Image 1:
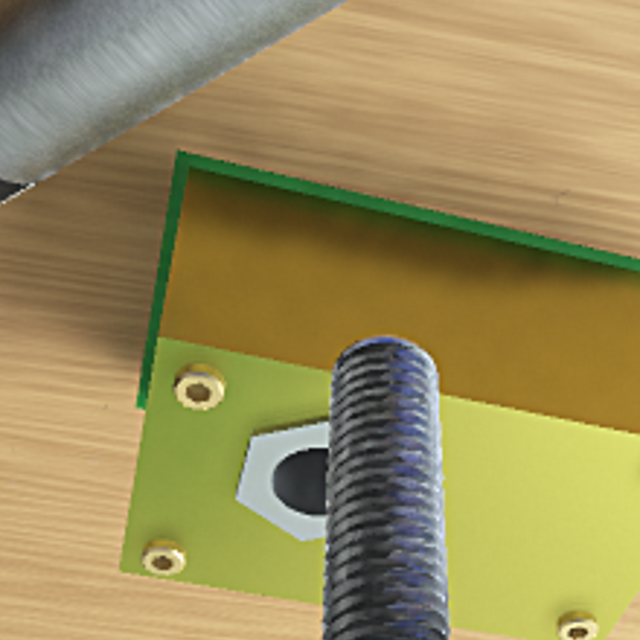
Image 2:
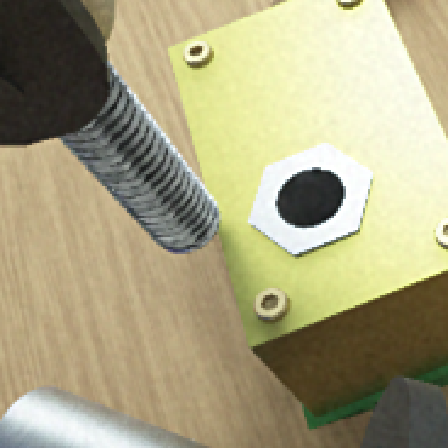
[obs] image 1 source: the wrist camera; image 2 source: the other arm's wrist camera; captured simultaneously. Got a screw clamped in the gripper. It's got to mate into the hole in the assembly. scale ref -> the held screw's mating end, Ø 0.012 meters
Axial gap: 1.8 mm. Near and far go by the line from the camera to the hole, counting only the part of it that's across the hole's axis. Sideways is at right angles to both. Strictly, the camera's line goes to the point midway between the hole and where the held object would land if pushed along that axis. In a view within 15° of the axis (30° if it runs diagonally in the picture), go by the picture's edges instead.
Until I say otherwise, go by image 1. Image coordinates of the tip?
(384, 374)
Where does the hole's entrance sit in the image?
(320, 483)
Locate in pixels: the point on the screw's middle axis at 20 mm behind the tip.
(385, 506)
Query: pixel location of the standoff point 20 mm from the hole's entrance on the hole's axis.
(315, 610)
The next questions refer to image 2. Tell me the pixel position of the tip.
(188, 225)
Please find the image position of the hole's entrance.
(310, 197)
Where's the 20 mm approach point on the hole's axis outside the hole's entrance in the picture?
(268, 124)
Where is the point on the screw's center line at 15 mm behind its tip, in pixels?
(146, 174)
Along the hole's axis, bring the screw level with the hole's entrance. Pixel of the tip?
(193, 230)
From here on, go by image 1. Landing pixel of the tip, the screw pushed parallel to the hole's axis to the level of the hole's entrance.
(384, 363)
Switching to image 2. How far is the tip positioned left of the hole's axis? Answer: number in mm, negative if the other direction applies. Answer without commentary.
19.4
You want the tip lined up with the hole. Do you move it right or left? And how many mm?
19.4 mm right
